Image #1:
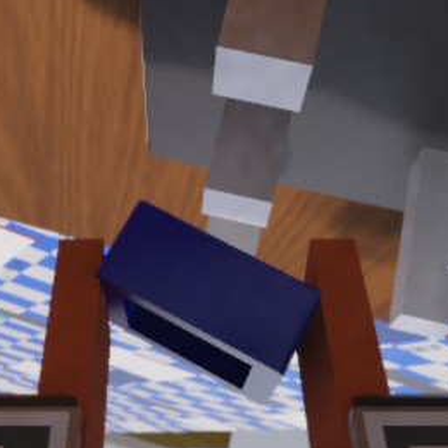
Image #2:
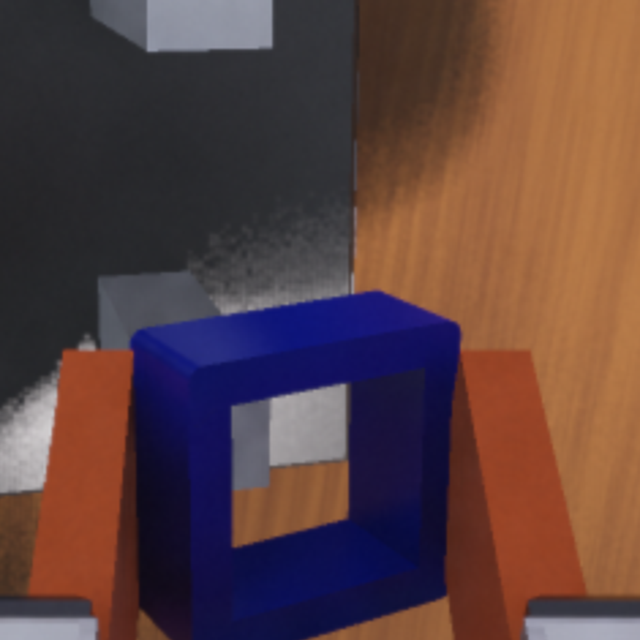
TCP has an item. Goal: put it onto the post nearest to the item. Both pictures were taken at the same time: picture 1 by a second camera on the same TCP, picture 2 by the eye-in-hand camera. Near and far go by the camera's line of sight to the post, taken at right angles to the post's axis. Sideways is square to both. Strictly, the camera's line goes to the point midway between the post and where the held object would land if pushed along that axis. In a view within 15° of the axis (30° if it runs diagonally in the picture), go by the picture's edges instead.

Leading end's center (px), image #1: (224, 273)
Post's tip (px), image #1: (259, 80)
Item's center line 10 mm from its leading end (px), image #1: (185, 344)
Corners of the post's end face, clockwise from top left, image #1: (216, 46), (312, 66), (299, 112), (212, 93)
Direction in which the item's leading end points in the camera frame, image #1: [0.48, -0.80, 0.35]
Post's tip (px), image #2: (213, 437)
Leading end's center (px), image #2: (263, 445)
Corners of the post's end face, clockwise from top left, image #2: (153, 387), (270, 377), (270, 486), (155, 498)
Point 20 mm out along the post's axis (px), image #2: (264, 528)
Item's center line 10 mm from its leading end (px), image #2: (330, 491)
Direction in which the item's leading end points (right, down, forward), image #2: [-0.48, -0.21, 0.85]
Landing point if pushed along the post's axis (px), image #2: (204, 355)
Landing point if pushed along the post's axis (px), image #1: (259, 114)
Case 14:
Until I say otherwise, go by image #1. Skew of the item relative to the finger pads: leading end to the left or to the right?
Right
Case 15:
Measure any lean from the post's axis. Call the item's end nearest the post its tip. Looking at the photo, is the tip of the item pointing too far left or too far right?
It's pointing too far right.
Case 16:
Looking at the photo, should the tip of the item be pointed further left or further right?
It should be pointed further left.
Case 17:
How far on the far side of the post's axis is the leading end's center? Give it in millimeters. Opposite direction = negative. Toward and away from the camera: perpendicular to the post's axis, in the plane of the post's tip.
8.6
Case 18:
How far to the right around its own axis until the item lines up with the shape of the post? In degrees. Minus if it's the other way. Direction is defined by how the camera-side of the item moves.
0
